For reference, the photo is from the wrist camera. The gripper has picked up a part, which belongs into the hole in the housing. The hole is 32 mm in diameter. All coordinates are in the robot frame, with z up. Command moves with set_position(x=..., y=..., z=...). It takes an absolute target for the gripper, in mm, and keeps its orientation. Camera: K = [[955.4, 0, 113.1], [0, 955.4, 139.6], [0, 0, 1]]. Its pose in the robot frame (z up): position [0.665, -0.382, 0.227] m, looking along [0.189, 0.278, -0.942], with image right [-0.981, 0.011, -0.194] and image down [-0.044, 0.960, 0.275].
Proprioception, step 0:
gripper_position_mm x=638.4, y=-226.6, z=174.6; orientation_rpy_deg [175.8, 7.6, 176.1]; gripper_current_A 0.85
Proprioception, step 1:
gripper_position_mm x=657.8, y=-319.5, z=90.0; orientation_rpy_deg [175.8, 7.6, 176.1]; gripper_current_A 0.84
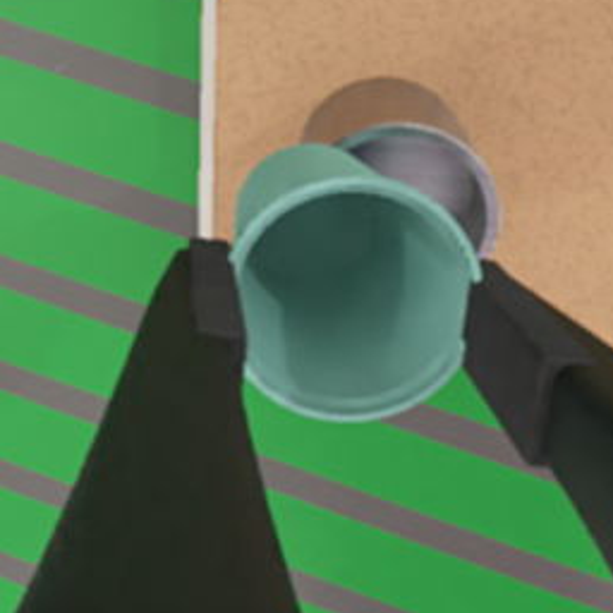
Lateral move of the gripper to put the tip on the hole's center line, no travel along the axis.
set_position(x=641.9, y=-318.8, z=90.0)

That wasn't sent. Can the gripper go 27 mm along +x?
set_position(x=684.8, y=-319.5, z=90.0)

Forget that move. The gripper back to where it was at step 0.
set_position(x=638.4, y=-226.6, z=174.6)
